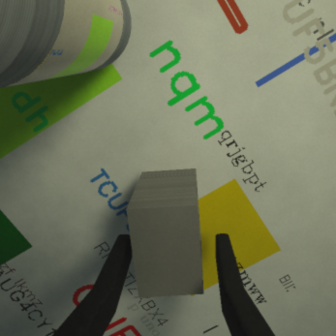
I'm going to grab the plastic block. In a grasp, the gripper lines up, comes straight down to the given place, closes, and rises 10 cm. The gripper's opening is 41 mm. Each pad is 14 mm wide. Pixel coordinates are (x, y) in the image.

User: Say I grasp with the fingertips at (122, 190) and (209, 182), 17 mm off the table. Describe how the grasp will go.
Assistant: It's held firmly, and lifts cleanly.
